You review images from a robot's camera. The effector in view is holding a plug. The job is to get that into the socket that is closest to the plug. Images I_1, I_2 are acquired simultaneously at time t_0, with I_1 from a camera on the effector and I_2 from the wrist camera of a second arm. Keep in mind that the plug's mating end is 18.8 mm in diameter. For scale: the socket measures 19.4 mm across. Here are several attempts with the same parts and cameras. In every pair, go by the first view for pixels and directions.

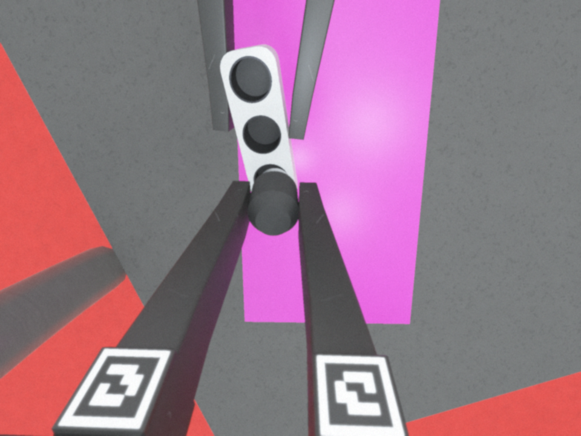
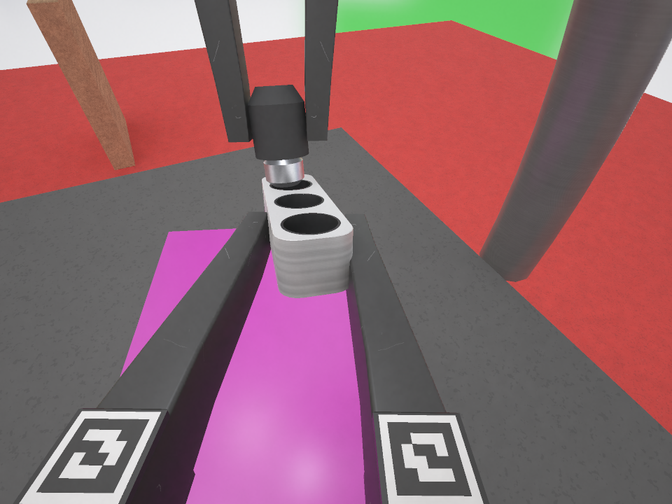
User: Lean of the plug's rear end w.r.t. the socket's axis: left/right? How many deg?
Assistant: 3 degrees right
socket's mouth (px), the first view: (271,180)
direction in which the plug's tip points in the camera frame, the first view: [-0.02, -0.54, 0.84]

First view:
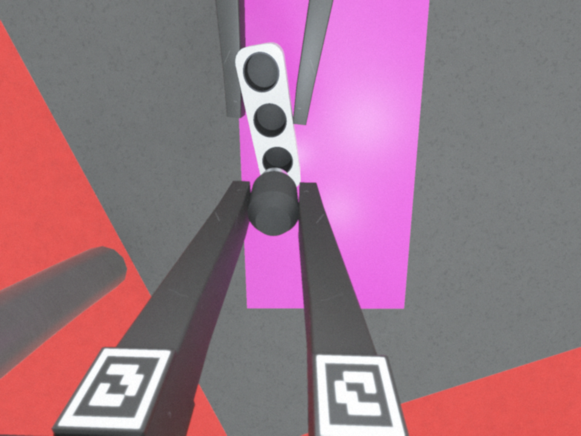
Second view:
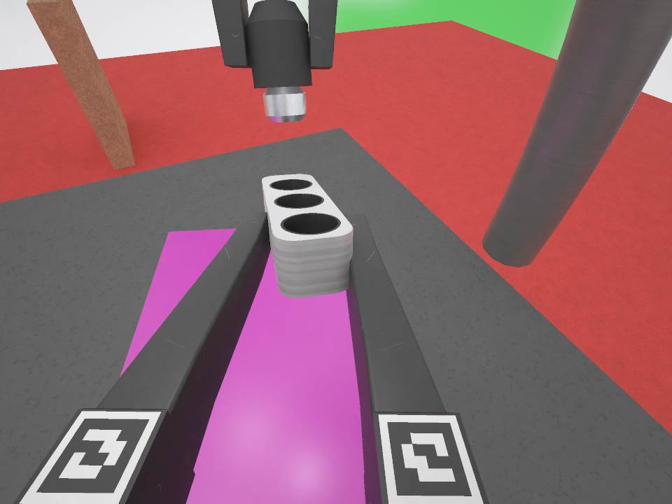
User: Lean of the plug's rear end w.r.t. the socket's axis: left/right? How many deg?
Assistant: 2 degrees right
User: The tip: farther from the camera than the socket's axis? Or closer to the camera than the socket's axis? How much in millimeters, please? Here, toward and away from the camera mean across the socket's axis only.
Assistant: 0 mm
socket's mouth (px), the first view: (277,161)
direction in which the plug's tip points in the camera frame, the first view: [-0.03, -0.55, 0.83]

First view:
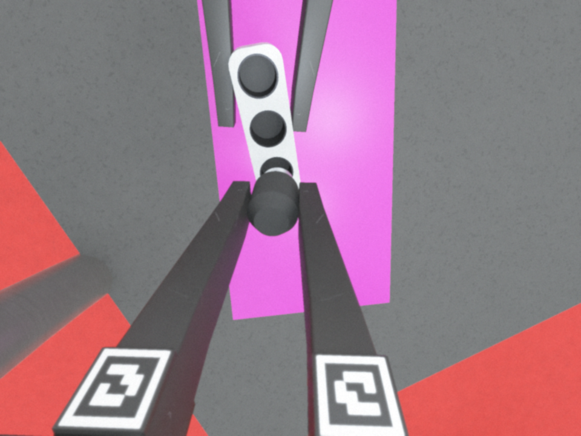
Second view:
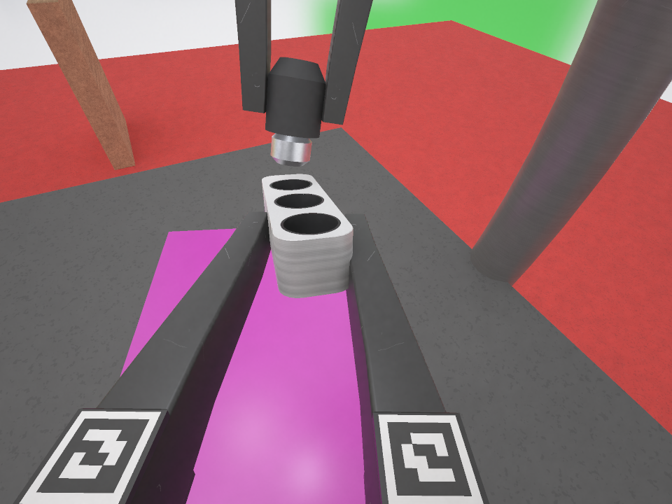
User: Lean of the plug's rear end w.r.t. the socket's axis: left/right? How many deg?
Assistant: 9 degrees left
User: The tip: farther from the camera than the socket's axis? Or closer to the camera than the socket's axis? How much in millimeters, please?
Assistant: 0 mm
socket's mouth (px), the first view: (276,172)
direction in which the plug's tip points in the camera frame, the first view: [0.04, -0.56, 0.83]

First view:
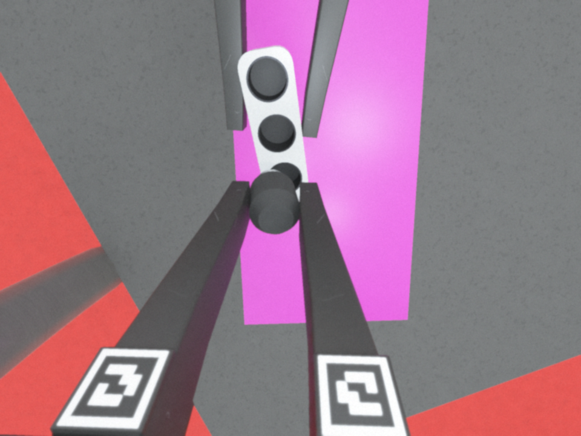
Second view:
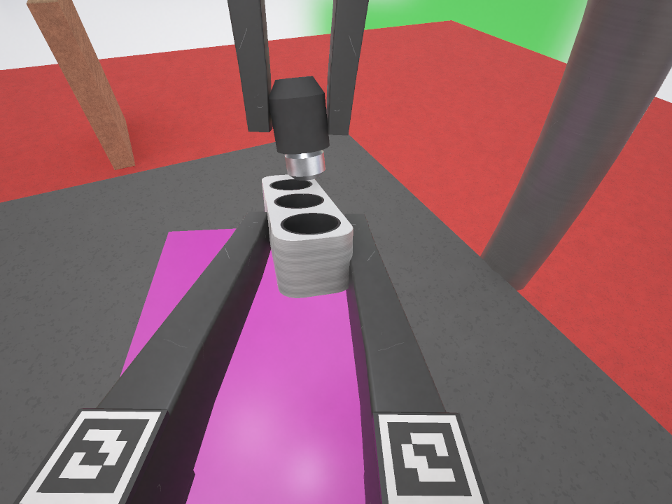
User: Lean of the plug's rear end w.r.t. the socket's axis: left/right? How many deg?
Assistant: 5 degrees right
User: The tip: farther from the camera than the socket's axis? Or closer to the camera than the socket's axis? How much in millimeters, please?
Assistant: 1 mm farther
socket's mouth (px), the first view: (284,178)
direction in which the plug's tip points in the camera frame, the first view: [-0.11, -0.50, 0.86]

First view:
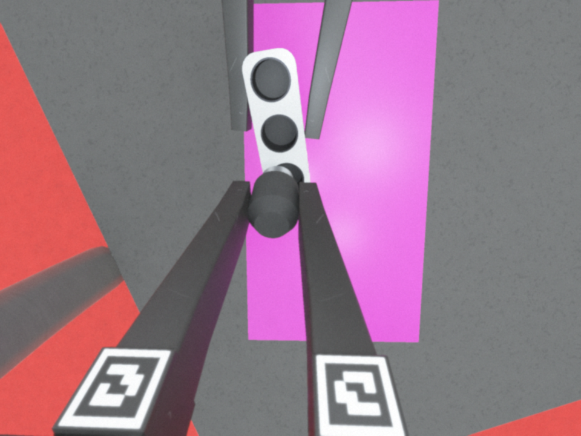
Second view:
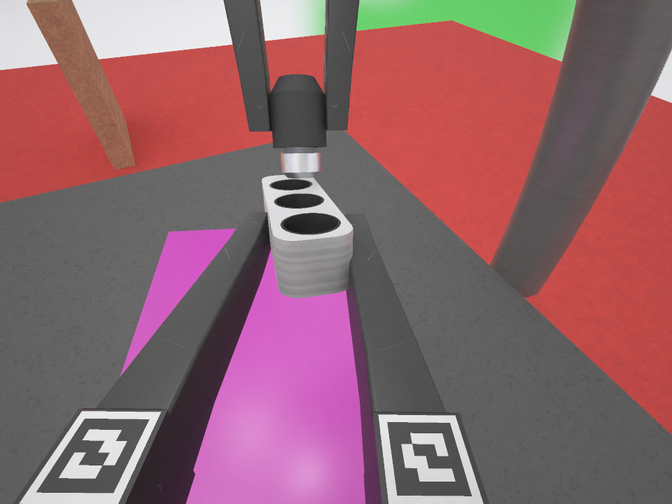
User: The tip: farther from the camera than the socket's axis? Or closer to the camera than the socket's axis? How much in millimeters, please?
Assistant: 2 mm closer
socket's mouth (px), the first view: (286,179)
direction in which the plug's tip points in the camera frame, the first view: [0.03, -0.62, 0.78]

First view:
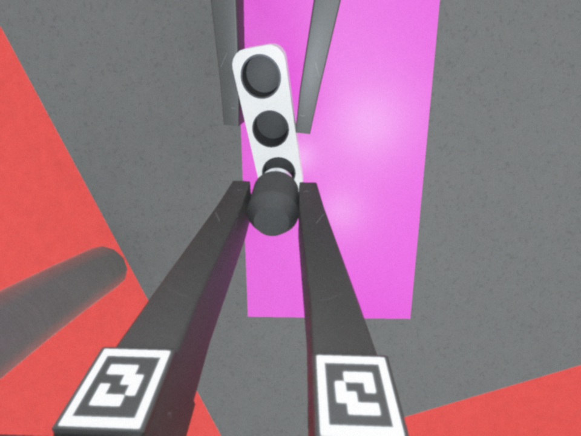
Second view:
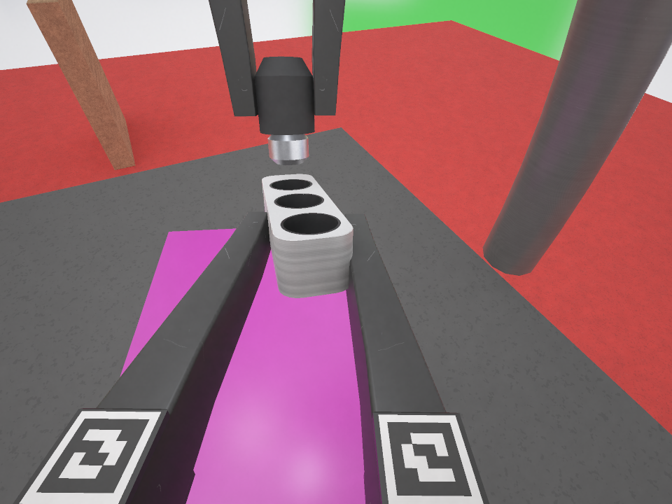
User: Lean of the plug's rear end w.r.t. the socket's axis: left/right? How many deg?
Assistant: 0 degrees
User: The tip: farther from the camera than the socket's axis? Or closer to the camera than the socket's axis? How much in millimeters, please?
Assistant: 0 mm
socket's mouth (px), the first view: (278,173)
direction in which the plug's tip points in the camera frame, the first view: [0.03, -0.55, 0.84]
